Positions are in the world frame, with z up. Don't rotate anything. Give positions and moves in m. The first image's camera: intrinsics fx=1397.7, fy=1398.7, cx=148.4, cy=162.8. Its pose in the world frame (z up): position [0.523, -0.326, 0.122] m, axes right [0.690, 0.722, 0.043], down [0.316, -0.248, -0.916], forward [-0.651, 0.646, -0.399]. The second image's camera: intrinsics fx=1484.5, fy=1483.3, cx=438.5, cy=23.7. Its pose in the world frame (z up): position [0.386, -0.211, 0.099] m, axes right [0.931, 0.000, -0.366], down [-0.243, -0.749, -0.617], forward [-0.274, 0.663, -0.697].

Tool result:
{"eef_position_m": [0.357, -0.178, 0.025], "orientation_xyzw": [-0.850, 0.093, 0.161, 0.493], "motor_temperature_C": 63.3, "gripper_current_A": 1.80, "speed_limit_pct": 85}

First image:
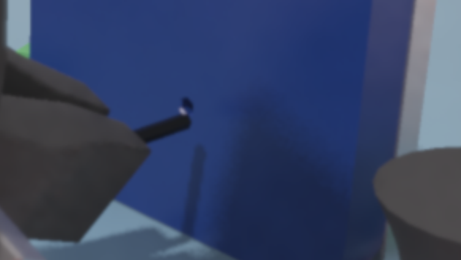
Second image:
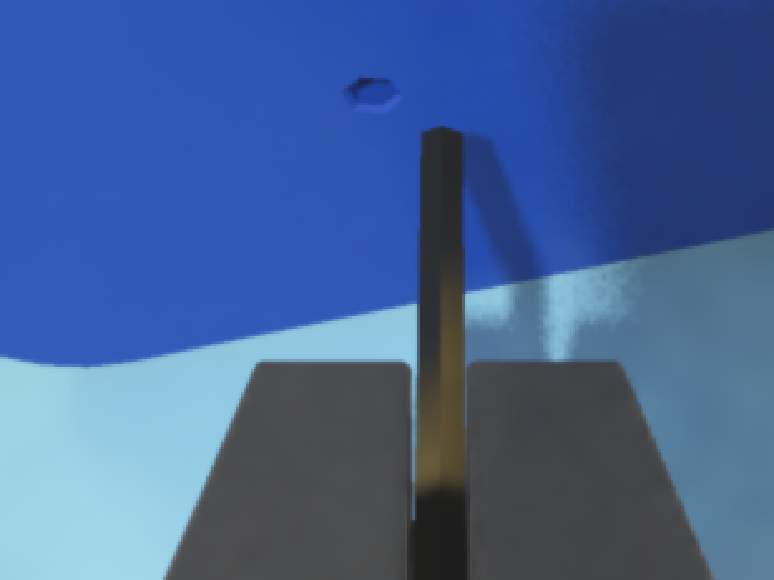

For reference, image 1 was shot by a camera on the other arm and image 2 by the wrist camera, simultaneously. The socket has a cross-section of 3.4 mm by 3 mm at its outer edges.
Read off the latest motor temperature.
63.3 C

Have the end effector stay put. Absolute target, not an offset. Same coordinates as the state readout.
[0.357, -0.178, 0.025]

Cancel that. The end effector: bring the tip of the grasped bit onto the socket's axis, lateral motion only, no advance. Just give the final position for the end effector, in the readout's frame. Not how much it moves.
[0.352, -0.178, 0.025]
